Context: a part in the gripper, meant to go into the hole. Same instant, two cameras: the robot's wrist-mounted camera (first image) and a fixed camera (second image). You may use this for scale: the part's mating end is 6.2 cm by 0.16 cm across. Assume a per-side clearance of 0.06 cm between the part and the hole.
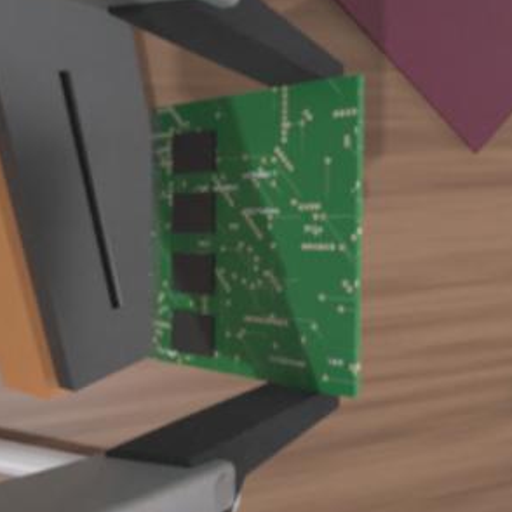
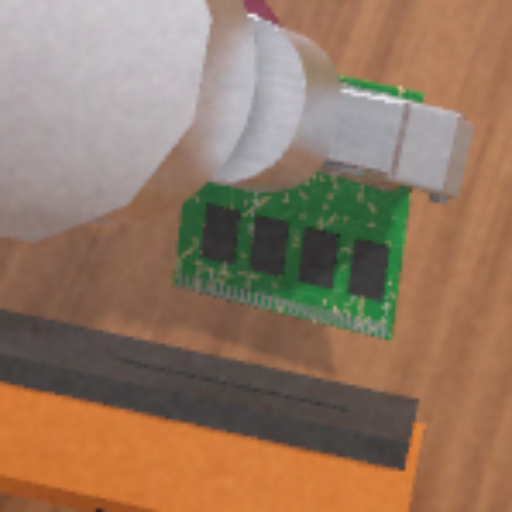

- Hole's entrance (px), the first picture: (91, 195)
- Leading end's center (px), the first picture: (153, 233)
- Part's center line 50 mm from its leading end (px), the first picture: (299, 236)
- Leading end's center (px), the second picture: (280, 312)
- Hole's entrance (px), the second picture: (231, 384)
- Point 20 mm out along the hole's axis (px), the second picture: (245, 311)
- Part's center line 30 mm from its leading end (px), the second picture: (294, 202)
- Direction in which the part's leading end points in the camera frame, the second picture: [-0.11, 0.98, 0.16]
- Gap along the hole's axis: 21.8 mm
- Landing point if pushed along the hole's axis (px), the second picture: (265, 391)
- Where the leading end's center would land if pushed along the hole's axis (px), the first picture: (99, 229)
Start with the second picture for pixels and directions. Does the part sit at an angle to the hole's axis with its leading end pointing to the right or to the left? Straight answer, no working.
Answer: Right
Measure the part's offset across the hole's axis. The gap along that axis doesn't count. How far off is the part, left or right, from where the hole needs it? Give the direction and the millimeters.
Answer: 9.2 mm right
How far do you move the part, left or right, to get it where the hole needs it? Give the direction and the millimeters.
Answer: 9.2 mm left
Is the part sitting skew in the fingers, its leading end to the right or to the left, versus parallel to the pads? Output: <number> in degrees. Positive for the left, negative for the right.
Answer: 0
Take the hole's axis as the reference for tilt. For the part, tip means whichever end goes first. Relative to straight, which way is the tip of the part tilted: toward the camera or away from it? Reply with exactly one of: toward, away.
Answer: away
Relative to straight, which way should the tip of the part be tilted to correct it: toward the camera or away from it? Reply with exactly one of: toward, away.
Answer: toward
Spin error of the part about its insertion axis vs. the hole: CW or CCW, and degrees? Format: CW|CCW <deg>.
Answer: CW 15
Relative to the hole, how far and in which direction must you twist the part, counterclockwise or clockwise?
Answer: Twist it 15° counterclockwise.
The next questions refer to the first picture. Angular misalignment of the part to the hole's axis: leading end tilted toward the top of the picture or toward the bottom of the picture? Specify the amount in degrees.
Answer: Down, 2°
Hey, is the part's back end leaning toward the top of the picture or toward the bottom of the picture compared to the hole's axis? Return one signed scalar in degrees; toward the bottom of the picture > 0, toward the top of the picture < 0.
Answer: -2
